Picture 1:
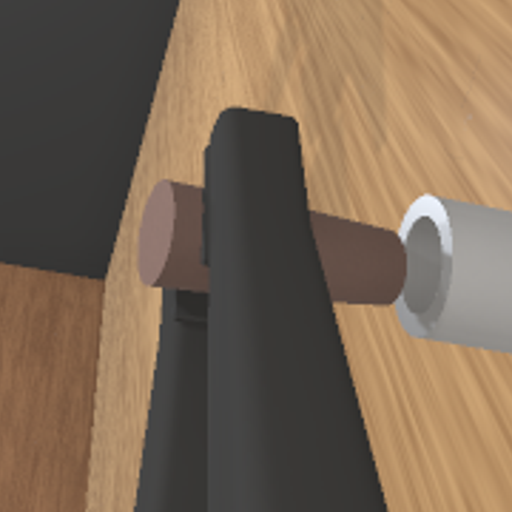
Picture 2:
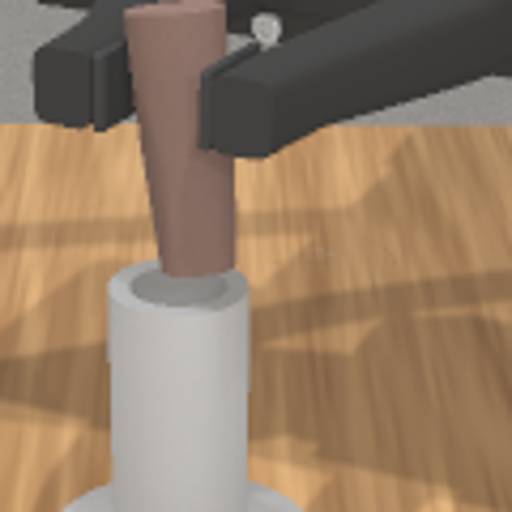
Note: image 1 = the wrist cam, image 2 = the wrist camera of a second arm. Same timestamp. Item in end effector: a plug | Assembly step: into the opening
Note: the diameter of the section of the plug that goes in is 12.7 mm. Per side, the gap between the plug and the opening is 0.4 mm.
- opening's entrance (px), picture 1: [420, 264]
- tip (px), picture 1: [385, 267]
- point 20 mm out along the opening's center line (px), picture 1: [286, 239]
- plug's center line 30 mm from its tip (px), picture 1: [195, 237]
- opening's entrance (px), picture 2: [178, 285]
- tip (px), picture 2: [199, 267]
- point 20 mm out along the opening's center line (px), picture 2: [177, 150]
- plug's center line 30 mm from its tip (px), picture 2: [178, 50]
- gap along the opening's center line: 3.8 mm
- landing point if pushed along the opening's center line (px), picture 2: [199, 292]
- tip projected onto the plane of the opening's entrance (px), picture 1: [409, 271]
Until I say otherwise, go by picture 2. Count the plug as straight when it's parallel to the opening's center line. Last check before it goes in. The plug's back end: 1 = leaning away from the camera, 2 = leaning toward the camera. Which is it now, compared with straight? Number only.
1
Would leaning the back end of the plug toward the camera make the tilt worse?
No
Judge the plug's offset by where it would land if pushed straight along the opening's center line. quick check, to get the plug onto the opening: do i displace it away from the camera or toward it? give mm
away from the camera, 2.1 mm
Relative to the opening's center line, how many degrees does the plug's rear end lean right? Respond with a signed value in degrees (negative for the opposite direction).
-4.9
